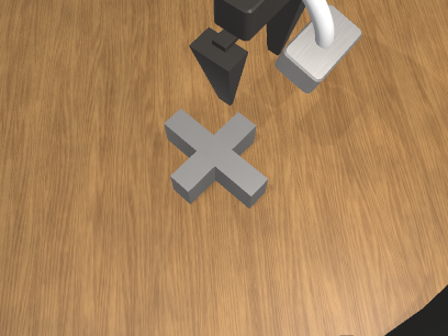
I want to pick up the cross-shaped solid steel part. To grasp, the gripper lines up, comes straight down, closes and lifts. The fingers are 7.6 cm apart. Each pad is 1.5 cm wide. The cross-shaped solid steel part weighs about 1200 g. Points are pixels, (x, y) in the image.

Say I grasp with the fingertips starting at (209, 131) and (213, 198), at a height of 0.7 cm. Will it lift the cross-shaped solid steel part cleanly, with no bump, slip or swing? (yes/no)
yes
